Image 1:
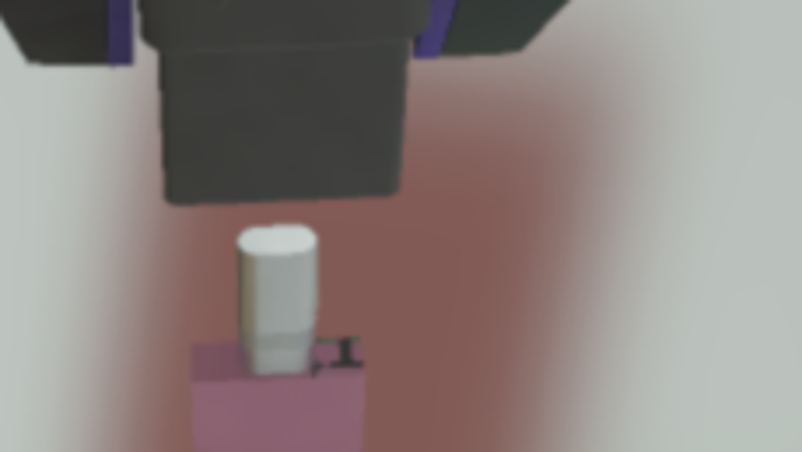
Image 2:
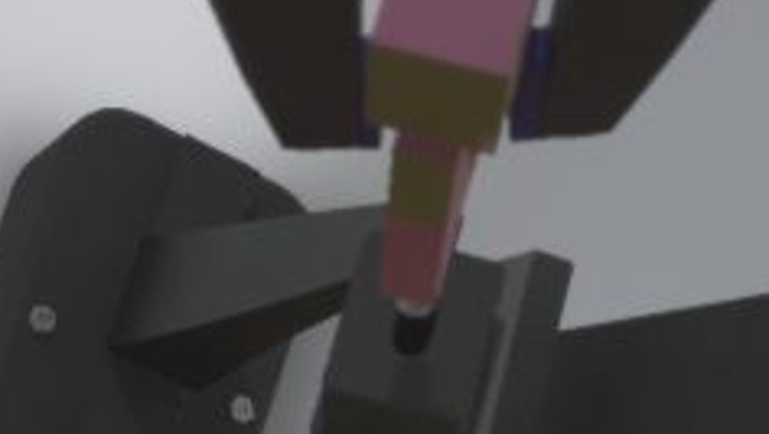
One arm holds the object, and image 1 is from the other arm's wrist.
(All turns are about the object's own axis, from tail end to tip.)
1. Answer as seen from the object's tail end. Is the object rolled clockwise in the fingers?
yes
